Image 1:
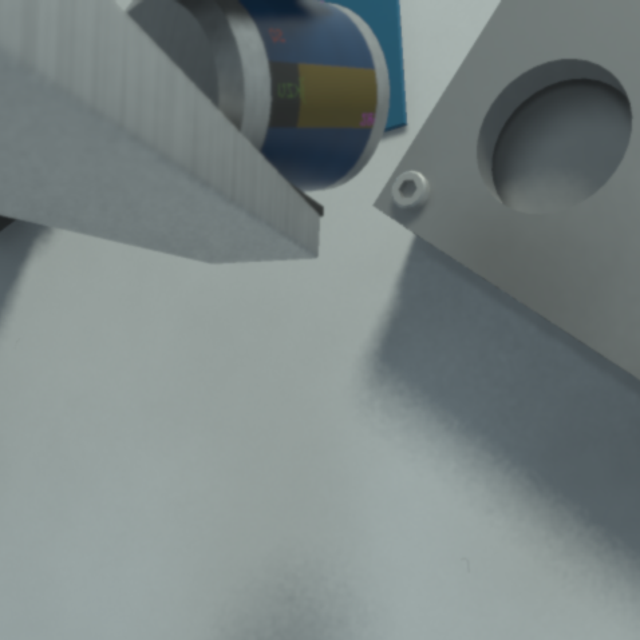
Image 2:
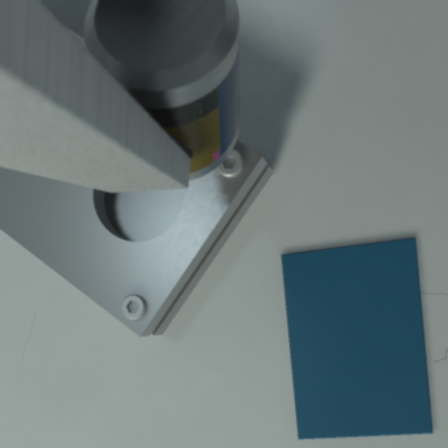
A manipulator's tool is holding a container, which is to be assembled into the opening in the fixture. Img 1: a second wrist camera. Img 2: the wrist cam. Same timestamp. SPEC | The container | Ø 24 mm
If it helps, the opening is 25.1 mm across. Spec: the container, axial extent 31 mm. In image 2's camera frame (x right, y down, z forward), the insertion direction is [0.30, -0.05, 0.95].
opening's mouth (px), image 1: x=551, y=136
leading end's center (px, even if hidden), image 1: x=327, y=100
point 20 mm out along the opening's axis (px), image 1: x=512, y=86
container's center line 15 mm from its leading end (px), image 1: x=254, y=97
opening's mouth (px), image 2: x=138, y=192
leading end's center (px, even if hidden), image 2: x=177, y=132
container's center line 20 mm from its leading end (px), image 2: x=166, y=64
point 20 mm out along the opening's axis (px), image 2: x=108, y=177
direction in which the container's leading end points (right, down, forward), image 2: [0.10, 0.26, 0.96]
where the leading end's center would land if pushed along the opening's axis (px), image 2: x=219, y=170
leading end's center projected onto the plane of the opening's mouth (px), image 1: x=428, y=182
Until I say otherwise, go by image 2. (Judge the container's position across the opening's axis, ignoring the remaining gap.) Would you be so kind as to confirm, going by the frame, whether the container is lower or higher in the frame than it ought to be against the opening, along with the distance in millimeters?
Higher, 4.2 mm
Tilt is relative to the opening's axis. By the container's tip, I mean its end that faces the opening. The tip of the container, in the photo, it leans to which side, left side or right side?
left
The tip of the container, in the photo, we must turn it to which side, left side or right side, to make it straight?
right
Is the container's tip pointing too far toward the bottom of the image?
Yes
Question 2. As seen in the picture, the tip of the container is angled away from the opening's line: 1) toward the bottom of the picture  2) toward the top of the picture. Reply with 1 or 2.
1
